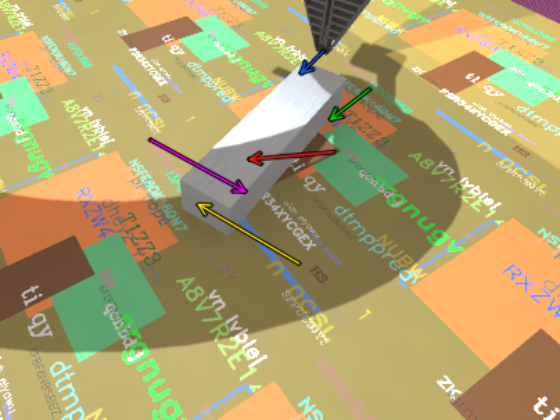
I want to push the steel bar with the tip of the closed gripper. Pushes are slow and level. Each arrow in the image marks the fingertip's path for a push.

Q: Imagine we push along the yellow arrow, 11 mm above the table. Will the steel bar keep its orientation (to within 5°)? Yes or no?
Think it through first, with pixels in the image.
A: The push goes from [299, 263] to [198, 204].
In the image, it goes mostly left.
The center of mass is at [270, 138]. Projected to the push's height, it's at [269, 142].
The push's line passes below the center of mass.
Pushing left, below the center of mass, turns it clockwise.
Answer: No
